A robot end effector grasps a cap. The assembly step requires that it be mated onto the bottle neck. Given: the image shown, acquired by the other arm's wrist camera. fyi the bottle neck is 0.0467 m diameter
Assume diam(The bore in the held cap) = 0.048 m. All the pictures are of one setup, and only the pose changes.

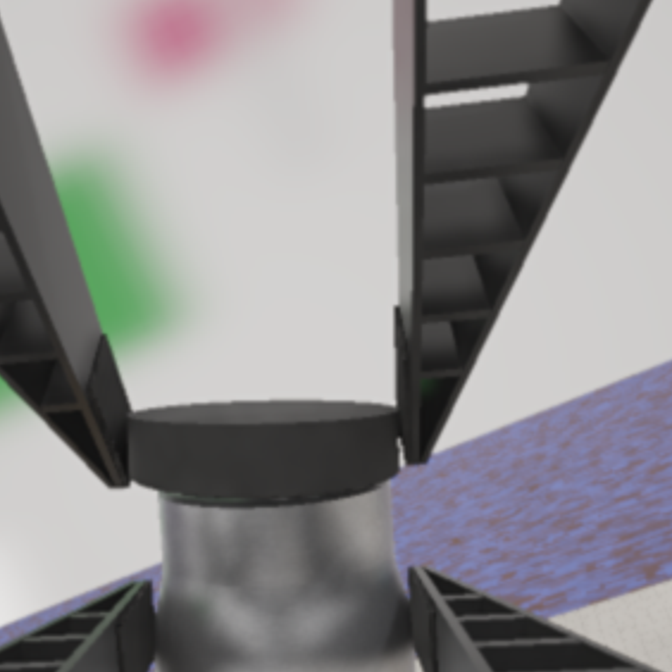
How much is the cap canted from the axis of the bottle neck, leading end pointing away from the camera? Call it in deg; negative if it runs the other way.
0.0
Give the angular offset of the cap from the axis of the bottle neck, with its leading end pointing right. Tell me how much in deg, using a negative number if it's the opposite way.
-2.3
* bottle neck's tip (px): (273, 477)
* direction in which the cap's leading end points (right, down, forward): [0.02, 1.00, 0.08]
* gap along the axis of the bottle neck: 2 mm

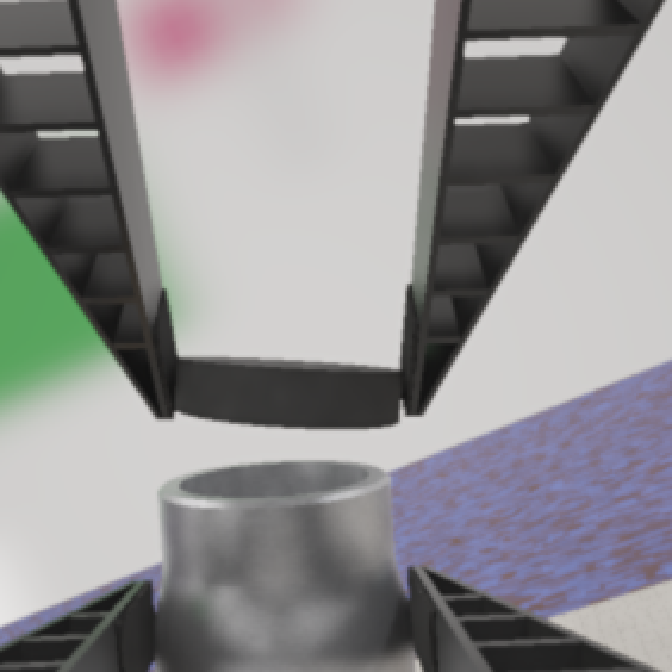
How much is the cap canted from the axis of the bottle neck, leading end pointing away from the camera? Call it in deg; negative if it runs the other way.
0.7
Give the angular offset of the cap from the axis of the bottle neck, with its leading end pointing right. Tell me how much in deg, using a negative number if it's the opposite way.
-6.8
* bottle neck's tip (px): (273, 477)
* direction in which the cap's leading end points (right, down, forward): [-0.06, 0.99, 0.09]
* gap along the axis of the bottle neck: 10 mm

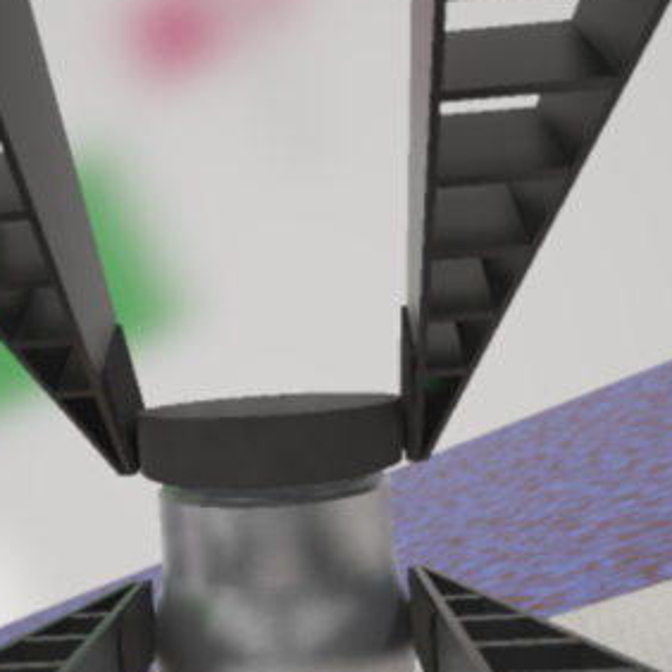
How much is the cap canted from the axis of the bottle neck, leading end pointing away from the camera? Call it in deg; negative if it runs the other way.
0.0
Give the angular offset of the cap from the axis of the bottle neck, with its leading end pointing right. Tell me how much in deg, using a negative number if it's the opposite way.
0.0
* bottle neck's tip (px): (273, 477)
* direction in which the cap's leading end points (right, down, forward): [0.06, 1.00, 0.08]
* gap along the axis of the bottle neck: 3 mm

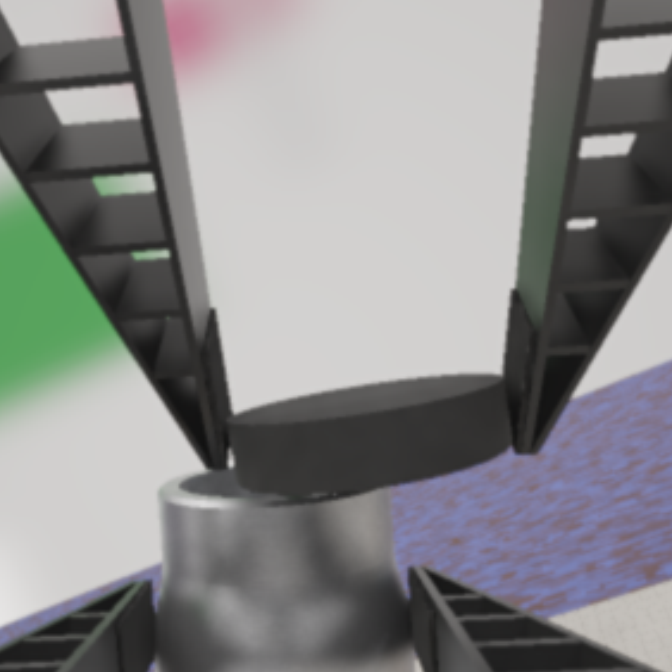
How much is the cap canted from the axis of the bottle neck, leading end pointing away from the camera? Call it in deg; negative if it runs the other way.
1.2
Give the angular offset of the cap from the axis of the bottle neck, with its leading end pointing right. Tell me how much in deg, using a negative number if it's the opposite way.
5.9
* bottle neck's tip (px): (273, 477)
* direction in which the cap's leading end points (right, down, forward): [0.16, 0.98, 0.09]
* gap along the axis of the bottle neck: 4 mm

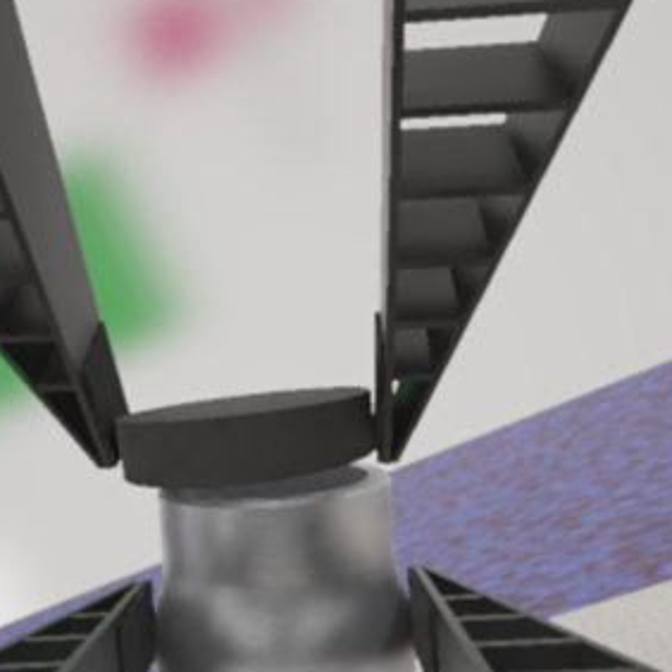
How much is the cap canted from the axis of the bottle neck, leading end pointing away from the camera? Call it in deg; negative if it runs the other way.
0.1
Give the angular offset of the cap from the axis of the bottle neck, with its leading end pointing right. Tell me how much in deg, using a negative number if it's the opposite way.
3.1
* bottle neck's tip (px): (273, 477)
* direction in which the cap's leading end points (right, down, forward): [0.12, 0.99, 0.08]
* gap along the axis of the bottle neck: 3 mm

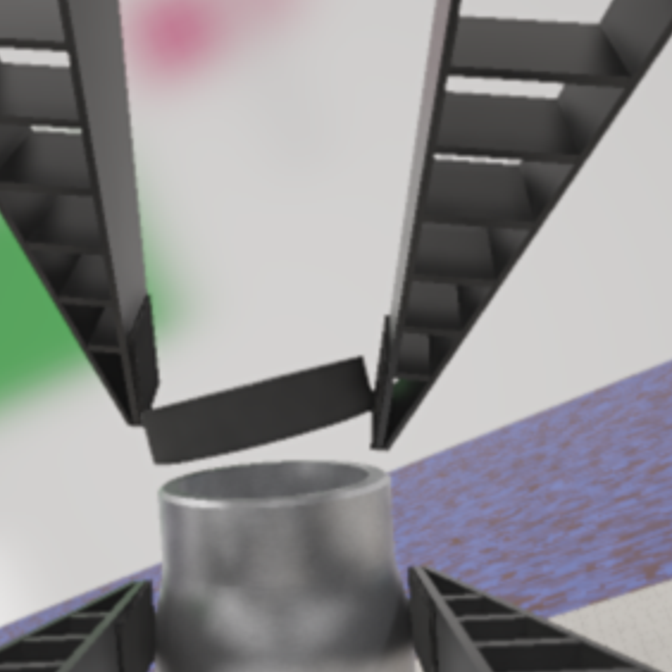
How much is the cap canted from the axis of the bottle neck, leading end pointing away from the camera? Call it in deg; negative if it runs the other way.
-2.1
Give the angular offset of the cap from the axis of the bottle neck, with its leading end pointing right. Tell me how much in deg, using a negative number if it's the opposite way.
10.9
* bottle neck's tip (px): (273, 477)
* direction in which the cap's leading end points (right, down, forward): [0.25, 0.97, 0.04]
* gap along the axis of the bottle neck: 6 mm

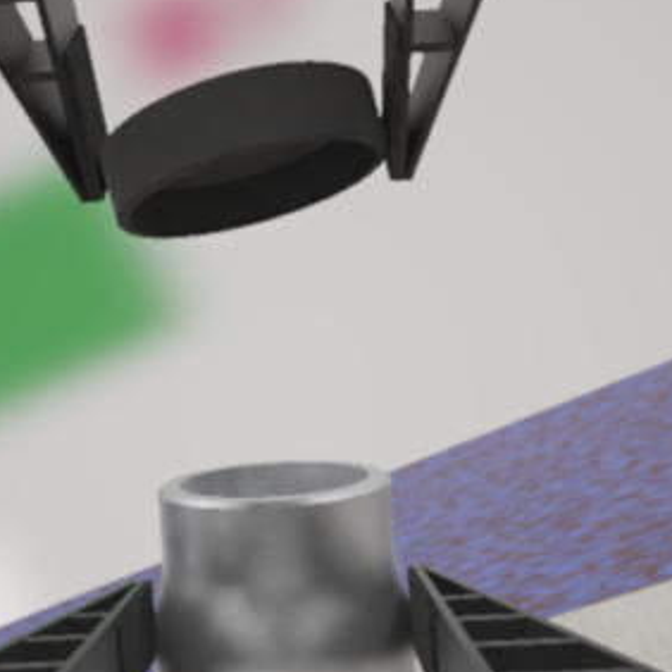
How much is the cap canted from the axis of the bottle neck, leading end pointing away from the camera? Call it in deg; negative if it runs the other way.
-4.1
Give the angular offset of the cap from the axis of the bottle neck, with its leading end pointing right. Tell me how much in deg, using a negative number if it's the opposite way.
11.5
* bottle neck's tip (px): (273, 477)
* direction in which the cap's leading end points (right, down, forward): [0.26, 0.97, 0.01]
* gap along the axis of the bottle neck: 55 mm

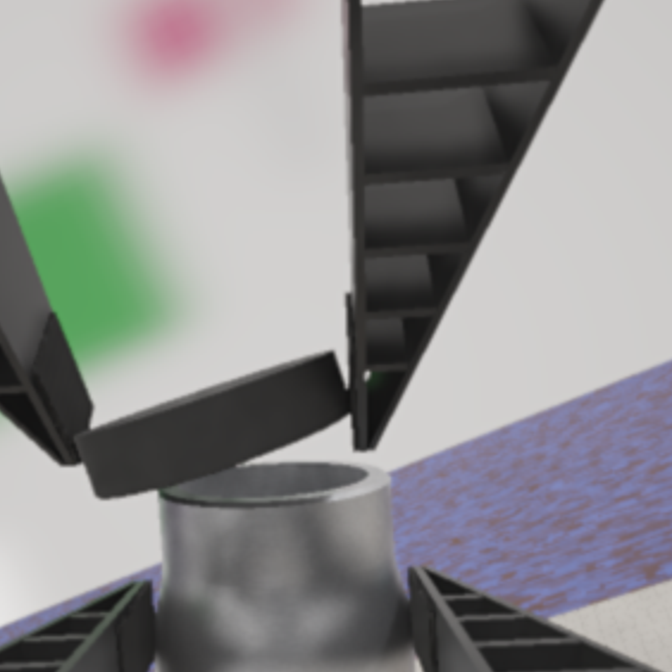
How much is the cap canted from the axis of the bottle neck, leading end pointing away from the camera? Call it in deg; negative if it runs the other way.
-0.7
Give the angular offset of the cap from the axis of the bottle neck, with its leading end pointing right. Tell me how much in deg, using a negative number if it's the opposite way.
14.8
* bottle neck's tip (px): (273, 477)
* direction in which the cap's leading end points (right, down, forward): [0.31, 0.95, 0.07]
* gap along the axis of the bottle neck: 7 mm
